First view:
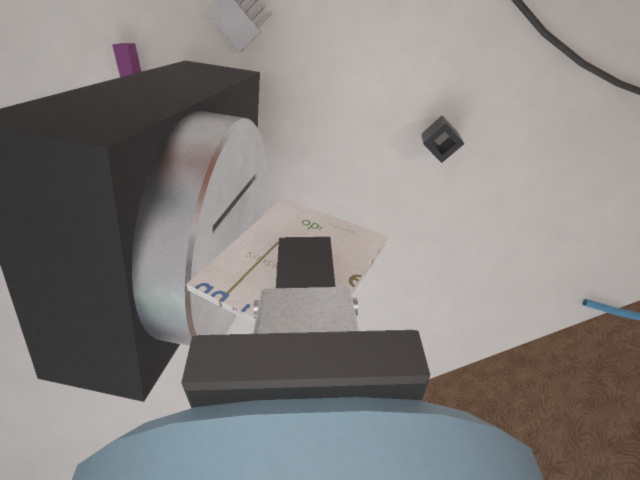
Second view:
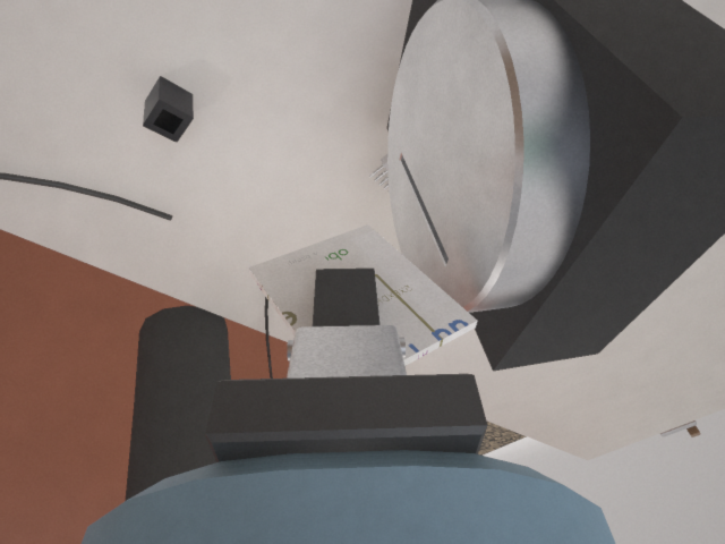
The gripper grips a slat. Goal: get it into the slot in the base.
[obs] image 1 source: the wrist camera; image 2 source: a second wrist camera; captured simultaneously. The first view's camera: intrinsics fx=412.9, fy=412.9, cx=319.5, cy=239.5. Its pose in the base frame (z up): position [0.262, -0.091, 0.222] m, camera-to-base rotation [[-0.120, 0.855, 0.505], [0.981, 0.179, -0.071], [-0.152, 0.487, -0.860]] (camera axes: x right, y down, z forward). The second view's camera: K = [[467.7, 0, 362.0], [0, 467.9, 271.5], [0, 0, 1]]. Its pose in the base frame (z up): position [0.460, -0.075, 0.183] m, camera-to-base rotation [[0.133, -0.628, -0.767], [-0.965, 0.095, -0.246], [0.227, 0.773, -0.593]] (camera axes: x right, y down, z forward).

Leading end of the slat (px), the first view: x=240, y=238
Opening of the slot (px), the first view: x=237, y=200
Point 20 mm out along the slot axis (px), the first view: x=282, y=208
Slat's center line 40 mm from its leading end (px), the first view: x=336, y=279
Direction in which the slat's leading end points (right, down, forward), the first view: [-0.87, -0.34, 0.35]
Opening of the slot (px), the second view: x=421, y=204
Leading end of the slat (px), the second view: x=416, y=270
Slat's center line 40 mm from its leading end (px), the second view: x=311, y=316
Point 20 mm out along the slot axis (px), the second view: x=370, y=207
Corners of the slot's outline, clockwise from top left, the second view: x=401, y=153, x=447, y=258, x=445, y=265, x=399, y=160
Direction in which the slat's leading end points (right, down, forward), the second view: [0.83, -0.34, 0.44]
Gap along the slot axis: 0.0116 m
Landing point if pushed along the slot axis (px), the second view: x=448, y=267
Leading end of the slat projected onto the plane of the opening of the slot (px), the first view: x=210, y=232
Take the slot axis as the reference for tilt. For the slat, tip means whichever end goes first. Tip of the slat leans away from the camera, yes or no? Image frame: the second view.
Yes
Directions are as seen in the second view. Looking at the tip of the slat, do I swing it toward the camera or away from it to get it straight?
Toward
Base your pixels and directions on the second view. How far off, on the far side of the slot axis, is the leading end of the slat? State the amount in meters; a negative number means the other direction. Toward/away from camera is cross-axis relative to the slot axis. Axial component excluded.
-0.0203
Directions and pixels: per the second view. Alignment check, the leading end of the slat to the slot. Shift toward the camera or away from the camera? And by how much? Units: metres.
Away, 0.0203 m
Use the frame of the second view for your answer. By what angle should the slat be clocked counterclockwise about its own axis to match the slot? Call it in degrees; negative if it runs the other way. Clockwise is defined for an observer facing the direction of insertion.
-11
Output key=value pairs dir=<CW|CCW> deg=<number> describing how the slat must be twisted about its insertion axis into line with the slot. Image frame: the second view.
dir=CW deg=11
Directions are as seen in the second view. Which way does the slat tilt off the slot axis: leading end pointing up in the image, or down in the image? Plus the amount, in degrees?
Up, 14 degrees
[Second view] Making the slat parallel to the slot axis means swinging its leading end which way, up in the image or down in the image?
Down
